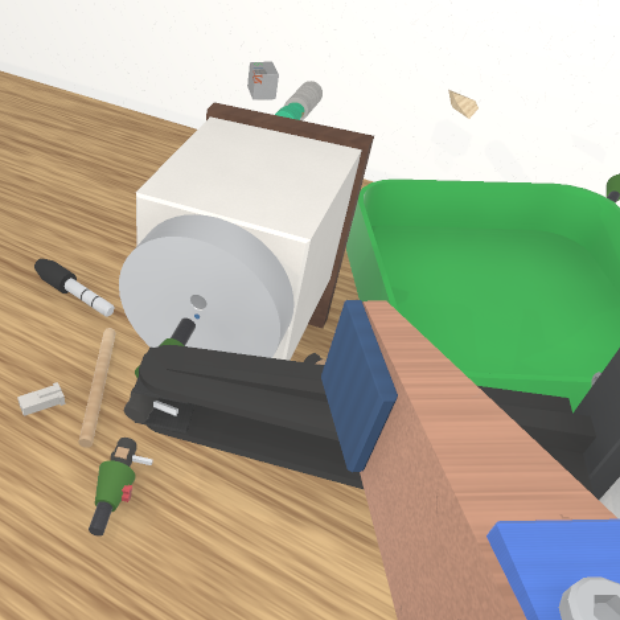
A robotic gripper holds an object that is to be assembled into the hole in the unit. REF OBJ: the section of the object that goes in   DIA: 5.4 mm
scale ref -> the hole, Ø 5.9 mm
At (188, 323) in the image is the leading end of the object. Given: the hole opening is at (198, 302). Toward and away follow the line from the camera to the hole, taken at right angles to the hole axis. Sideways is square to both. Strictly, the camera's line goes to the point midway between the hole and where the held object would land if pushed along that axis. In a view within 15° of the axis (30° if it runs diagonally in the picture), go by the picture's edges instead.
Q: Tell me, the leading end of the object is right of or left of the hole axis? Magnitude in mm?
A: right, 1 mm

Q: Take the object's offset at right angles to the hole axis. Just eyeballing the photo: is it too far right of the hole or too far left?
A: It's too far right.

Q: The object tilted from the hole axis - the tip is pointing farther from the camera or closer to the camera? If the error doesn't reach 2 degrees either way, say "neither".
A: closer

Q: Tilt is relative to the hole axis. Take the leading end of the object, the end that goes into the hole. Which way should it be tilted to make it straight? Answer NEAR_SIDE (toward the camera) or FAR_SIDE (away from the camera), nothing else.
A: FAR_SIDE

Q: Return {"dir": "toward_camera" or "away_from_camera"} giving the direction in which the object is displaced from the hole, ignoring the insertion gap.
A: {"dir": "away_from_camera"}

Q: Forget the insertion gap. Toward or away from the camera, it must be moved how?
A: Toward the camera
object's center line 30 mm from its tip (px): (147, 394)
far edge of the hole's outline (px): (194, 307)
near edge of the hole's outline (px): (201, 297)
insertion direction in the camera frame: [0.46, -0.62, 0.63]
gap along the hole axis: 9 mm
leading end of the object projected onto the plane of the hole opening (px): (199, 308)
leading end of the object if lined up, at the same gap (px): (187, 318)
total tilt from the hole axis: 9 degrees
